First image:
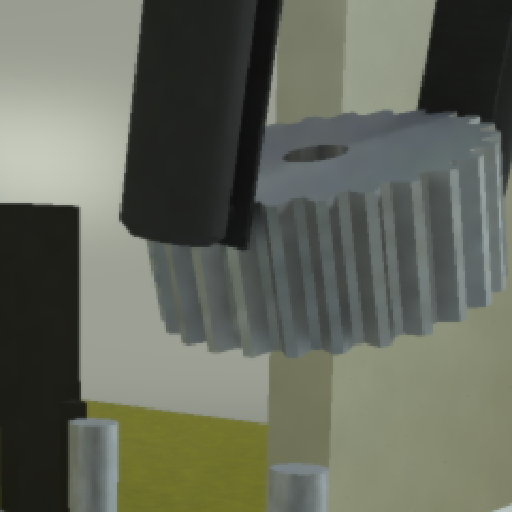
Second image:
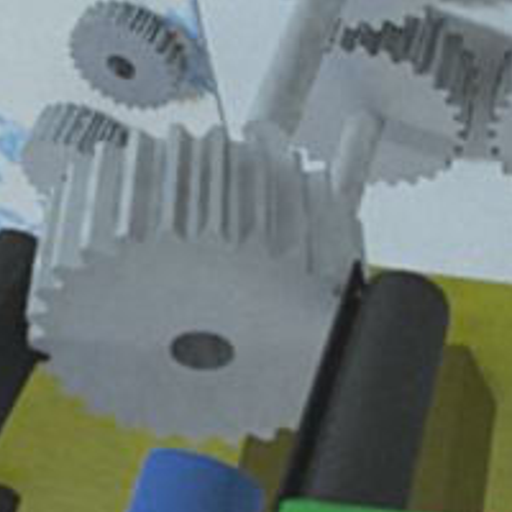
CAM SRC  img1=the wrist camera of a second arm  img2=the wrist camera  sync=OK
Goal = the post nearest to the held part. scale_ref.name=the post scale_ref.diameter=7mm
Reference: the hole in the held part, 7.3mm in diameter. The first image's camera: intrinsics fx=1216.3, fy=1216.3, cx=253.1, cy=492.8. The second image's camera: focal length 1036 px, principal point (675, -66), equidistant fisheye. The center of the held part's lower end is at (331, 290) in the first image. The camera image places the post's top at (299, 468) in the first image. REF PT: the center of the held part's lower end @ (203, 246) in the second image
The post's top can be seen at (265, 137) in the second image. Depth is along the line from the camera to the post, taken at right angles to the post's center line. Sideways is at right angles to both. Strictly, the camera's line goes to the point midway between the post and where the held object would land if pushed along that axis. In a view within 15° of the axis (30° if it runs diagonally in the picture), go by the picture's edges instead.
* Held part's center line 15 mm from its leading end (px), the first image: (316, 159)
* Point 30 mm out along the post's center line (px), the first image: (308, 210)
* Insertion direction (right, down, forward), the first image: [-0.03, 0.98, 0.20]
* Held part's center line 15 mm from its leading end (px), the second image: (202, 346)
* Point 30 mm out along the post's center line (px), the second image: (197, 323)
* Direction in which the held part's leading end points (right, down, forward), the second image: [-0.30, -0.51, 0.80]
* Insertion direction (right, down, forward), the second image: [0.01, -0.59, 0.81]
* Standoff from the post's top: 21 mm
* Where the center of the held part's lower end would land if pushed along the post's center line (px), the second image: (253, 120)
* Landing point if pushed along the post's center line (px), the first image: (324, 471)
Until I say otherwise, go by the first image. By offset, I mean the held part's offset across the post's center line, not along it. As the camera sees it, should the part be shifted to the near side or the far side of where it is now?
the far side
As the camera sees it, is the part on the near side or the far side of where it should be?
the near side
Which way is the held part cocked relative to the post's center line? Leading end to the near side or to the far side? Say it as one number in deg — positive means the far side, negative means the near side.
17
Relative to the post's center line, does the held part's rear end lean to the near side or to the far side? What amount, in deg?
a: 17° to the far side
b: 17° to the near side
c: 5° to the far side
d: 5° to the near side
b
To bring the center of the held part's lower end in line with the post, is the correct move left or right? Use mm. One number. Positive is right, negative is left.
-3
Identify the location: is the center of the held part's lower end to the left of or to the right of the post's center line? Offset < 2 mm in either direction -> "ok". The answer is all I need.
Right
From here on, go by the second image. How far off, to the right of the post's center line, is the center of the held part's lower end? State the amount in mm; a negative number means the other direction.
-2
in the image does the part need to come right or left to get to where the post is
right
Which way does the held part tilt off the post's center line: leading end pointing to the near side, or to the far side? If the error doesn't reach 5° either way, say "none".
Far side
